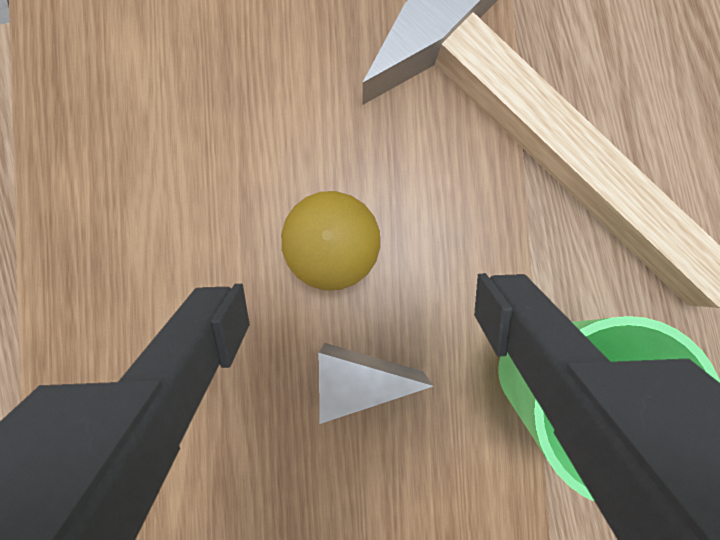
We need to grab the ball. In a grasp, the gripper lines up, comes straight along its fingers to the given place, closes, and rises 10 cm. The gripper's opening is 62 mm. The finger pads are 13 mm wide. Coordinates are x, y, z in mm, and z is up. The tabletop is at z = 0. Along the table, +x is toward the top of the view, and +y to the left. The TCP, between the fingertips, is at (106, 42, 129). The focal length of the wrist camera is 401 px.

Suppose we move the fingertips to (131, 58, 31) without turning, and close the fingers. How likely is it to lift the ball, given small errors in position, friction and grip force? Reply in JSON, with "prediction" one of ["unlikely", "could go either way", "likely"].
{"prediction": "likely"}

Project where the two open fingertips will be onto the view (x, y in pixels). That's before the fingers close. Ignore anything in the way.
(271, 245) and (391, 240)

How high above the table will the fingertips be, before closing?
31 mm
